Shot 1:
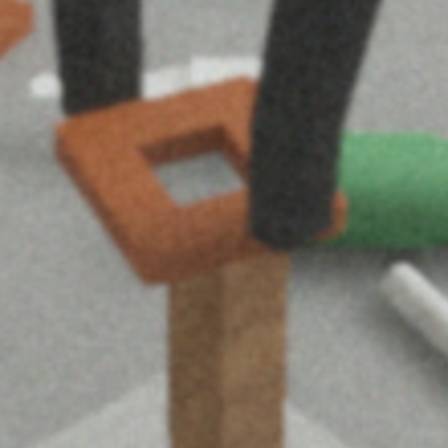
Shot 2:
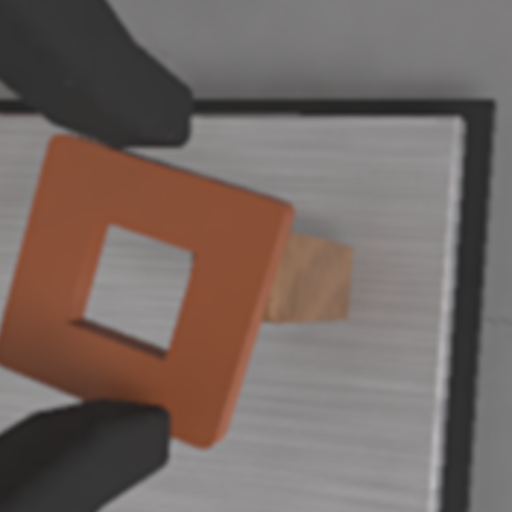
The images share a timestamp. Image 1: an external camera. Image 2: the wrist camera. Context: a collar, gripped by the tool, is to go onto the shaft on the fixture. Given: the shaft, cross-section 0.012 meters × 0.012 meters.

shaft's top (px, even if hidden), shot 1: (228, 230)
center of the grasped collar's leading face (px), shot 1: (197, 192)
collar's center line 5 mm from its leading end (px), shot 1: (200, 164)
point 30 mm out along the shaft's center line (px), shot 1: (229, 49)
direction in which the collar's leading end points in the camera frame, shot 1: [-0.11, 0.80, 0.59]
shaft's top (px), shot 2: (232, 273)
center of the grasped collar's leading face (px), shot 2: (145, 285)
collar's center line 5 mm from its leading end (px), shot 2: (129, 289)
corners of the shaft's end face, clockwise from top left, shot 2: (197, 232), (274, 236), (268, 316), (192, 310)
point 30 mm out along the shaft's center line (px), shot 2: (150, 266)
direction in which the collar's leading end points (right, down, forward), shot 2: [0.43, -0.08, 0.90]
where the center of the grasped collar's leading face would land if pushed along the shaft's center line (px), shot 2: (175, 286)
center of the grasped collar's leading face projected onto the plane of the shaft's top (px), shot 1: (197, 259)
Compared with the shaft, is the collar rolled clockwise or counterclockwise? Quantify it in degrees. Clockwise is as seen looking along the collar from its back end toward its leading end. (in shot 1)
15° clockwise
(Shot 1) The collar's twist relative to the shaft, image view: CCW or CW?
CW
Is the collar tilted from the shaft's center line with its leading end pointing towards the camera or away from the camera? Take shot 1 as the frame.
away
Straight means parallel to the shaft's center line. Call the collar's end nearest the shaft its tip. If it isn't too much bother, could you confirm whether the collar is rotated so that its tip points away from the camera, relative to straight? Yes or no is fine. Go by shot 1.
Yes
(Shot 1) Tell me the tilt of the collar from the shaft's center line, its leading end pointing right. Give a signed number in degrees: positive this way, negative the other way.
-4
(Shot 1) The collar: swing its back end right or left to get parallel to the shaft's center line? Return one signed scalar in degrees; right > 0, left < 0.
-4
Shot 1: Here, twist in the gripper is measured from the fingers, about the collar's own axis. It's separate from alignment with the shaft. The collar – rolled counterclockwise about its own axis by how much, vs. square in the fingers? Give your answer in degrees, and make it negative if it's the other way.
-15
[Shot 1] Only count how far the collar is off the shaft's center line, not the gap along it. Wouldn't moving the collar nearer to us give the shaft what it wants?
No
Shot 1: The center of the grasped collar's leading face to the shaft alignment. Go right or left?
right
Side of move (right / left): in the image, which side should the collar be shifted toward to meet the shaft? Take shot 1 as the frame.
Right
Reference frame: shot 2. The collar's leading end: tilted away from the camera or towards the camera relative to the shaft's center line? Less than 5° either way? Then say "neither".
neither
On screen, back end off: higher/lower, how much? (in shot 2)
Lower, 7°
